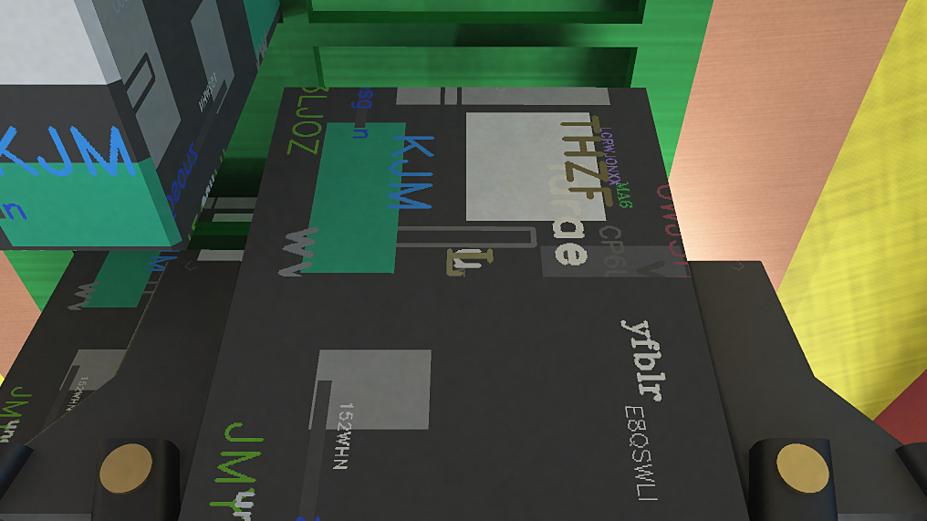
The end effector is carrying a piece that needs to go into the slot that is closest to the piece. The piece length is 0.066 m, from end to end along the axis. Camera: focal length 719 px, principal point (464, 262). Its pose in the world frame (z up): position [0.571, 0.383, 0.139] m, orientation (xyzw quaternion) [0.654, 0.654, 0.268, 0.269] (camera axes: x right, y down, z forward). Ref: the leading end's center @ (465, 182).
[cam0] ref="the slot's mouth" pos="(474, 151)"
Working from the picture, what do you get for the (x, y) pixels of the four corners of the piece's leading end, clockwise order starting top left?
(293, 88), (637, 88), (598, 255), (331, 254)
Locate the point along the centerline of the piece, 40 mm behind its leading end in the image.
(464, 431)
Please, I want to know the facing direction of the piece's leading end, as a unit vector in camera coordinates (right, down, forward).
[0.00, -0.79, 0.62]
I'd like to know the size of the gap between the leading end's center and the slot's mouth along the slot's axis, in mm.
12.4 mm
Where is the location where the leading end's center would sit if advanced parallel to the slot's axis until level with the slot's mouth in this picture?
(465, 134)
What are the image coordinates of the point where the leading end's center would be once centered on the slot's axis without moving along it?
(474, 199)
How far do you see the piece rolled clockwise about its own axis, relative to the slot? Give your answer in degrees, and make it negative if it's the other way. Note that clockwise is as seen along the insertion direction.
0.0
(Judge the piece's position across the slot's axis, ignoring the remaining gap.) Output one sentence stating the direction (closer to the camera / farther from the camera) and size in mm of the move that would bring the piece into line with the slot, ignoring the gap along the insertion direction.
Move it 3.4 mm farther from the camera.
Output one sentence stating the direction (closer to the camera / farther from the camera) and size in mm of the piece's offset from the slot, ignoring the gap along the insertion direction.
The piece is 3.4 mm closer to the camera.
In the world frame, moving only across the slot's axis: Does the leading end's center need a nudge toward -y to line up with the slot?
No
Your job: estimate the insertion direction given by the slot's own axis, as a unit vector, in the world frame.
[0.00, 0.00, -1.00]
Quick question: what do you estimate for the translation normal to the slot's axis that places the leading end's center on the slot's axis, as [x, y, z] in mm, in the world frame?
[3.4, 1.5, 0.0]
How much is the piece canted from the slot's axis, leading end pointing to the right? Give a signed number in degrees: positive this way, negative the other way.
0.1
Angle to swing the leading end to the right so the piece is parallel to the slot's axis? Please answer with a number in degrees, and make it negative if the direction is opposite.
-0.1
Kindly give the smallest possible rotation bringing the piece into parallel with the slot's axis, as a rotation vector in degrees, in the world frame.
[0, -7, 0]
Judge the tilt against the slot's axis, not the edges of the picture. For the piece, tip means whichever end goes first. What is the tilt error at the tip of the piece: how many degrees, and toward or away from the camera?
7.4° toward the camera
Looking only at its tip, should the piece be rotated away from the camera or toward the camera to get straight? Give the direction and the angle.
Away from the camera, 7.4°
